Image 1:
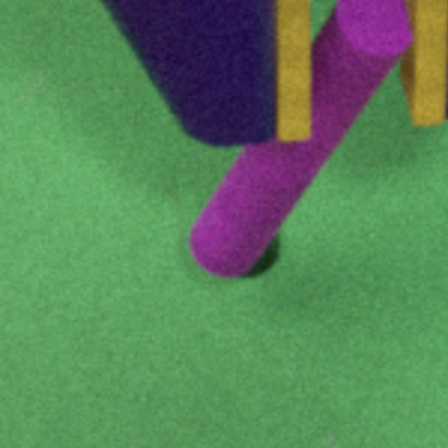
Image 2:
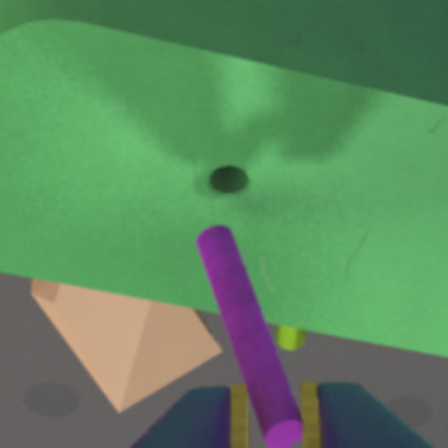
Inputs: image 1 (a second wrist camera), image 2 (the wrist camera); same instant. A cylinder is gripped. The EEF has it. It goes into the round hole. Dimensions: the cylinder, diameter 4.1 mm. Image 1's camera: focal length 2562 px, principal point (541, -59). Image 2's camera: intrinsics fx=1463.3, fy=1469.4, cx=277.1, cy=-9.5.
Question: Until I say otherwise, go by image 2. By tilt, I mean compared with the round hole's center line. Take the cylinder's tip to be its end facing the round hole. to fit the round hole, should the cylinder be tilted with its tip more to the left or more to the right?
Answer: right

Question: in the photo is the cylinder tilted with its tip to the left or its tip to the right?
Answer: left

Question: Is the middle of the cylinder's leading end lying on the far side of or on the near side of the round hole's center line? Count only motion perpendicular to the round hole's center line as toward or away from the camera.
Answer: far side

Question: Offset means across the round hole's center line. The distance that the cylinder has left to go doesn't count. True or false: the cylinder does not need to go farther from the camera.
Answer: True

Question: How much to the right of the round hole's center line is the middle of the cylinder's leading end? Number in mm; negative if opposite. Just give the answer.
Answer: -1.6

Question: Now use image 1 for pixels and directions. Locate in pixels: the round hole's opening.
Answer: (244, 242)

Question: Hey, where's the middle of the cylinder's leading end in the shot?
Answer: (224, 244)

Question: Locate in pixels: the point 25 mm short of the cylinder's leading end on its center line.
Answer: (368, 30)

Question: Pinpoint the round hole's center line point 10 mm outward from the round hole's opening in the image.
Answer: (250, 170)

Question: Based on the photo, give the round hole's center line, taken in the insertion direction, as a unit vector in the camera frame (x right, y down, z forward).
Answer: [-0.13, 0.51, 0.85]

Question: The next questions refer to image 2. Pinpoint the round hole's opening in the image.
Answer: (228, 182)

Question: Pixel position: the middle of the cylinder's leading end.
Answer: (214, 238)

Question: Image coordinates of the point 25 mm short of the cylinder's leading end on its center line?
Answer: (281, 424)

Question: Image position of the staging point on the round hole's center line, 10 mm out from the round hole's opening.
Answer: (229, 250)

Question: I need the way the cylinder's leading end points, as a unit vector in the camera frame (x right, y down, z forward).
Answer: [-0.29, -0.58, 0.76]

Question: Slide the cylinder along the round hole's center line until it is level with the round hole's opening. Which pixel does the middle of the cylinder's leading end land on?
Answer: (214, 198)

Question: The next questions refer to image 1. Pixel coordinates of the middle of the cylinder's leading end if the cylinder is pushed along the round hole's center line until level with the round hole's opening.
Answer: (221, 285)

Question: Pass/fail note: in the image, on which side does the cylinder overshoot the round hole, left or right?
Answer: Left

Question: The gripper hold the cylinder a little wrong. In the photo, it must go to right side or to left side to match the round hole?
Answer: Right side
